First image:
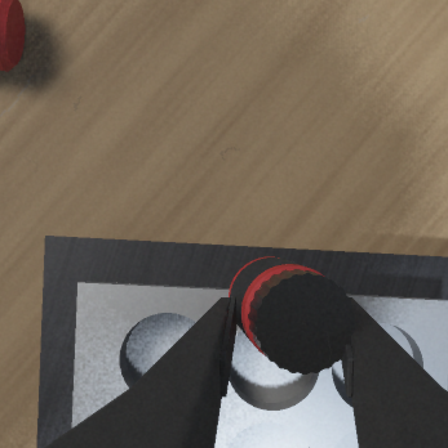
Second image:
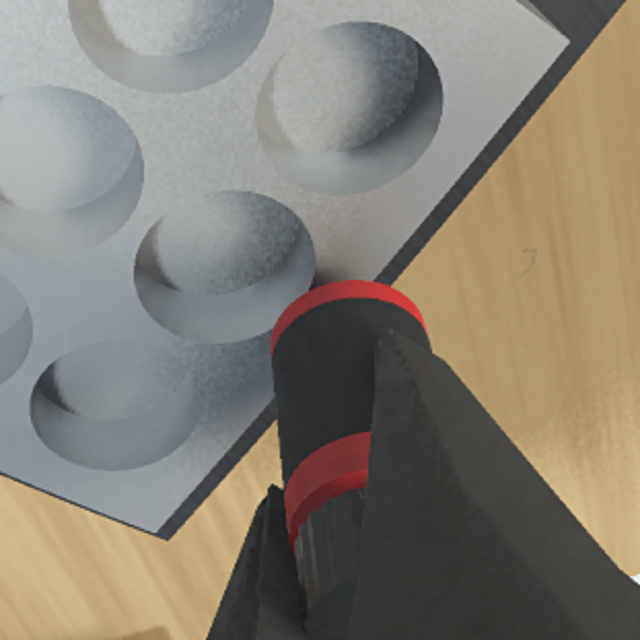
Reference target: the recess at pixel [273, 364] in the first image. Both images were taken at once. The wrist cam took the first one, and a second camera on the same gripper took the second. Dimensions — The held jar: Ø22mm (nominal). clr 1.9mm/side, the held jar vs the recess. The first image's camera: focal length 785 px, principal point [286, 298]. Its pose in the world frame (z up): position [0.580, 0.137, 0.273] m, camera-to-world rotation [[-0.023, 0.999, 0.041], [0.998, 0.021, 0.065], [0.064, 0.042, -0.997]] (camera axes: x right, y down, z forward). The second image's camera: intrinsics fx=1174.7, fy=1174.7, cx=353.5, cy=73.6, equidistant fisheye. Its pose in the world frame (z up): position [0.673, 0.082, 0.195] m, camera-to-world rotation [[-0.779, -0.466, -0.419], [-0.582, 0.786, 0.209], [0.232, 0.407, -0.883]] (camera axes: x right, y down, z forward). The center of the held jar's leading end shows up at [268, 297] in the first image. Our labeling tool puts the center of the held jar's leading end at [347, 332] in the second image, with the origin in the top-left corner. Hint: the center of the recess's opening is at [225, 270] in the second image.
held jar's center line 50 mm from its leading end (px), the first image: [305, 323]
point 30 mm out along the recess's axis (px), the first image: [279, 380]
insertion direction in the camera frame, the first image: [-0.06, -0.04, 1.00]
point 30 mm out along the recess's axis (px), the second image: [261, 407]
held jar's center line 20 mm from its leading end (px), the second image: [364, 430]
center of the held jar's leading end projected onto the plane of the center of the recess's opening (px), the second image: [338, 310]
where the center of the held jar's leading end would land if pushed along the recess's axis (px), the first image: [267, 296]
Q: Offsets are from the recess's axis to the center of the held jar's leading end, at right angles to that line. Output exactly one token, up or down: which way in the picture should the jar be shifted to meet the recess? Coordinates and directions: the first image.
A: down
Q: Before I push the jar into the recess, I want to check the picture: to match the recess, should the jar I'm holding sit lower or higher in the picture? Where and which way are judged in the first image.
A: lower
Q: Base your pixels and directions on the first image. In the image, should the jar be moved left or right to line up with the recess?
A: Right
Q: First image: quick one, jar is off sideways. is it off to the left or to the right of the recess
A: to the left
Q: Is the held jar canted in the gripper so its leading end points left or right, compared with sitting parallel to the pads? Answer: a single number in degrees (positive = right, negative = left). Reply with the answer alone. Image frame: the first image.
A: -10
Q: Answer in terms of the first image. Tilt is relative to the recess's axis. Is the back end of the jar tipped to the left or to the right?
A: right
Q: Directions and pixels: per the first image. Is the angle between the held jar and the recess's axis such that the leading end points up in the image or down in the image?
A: up
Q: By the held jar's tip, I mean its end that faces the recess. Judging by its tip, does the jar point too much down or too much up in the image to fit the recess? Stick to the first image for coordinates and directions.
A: up
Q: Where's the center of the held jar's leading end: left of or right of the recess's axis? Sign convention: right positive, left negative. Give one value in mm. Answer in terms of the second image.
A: 14
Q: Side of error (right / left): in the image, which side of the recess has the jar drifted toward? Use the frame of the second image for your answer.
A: Right
